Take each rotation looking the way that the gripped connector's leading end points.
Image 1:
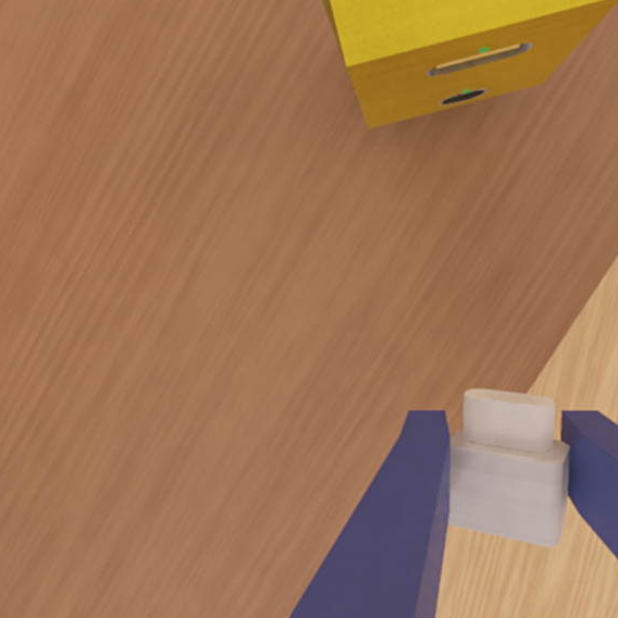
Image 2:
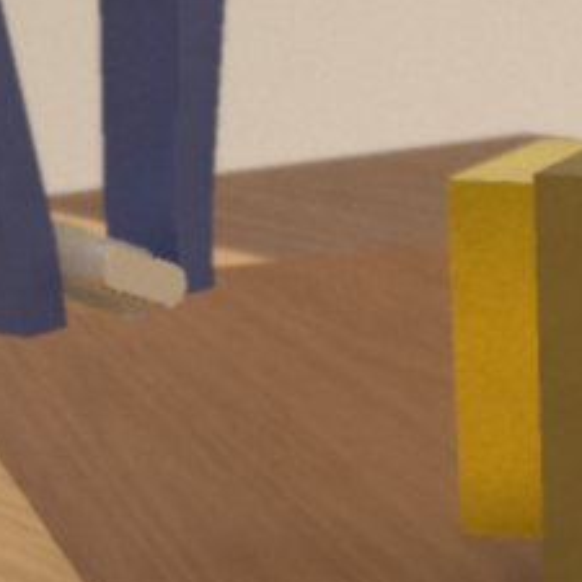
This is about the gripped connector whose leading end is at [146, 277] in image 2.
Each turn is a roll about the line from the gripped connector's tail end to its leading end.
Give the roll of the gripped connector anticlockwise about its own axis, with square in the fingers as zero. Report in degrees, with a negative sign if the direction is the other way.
24.2
